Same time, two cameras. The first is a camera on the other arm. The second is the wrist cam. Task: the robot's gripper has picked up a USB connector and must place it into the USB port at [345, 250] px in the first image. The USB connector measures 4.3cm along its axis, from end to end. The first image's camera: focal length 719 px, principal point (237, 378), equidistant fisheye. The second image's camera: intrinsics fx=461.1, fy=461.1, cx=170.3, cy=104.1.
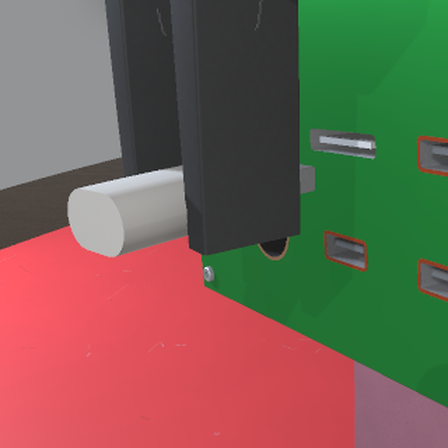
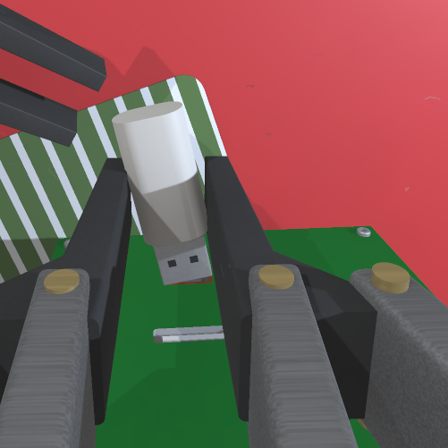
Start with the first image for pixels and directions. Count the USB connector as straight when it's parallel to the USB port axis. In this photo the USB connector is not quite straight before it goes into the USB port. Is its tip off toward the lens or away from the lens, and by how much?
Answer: Away from the lens, 12°

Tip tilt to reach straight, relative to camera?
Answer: 12° toward the camera.

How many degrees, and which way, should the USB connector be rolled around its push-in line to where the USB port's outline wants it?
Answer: 2° counterclockwise.

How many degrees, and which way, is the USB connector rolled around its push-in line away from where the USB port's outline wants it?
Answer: 2° clockwise.

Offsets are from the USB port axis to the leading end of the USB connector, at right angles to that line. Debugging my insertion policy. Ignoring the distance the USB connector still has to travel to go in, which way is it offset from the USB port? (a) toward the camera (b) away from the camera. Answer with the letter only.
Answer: a

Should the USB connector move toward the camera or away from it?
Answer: away

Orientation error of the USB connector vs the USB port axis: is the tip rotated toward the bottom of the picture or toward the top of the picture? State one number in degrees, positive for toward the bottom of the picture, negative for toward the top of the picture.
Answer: -3

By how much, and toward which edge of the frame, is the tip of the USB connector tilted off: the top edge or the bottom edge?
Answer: 3° toward the top edge

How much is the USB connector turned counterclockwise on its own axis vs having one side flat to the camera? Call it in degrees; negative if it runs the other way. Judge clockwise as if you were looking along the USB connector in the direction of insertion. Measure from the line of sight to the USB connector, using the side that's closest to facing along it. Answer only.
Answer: -16
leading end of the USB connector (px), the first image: (291, 174)
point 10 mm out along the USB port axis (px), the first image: (305, 259)
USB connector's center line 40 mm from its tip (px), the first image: (109, 218)
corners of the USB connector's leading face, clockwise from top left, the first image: (268, 159), (315, 166), (316, 190), (269, 182)
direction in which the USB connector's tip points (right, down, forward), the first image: [0.73, -0.34, 0.59]
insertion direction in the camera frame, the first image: [0.86, -0.28, 0.43]
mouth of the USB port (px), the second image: (187, 276)
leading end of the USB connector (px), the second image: (187, 275)
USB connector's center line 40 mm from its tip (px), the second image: (149, 124)
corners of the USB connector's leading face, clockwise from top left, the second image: (163, 274), (210, 265), (212, 276), (163, 286)
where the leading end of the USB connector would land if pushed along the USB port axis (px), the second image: (187, 320)
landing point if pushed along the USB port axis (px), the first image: (346, 166)
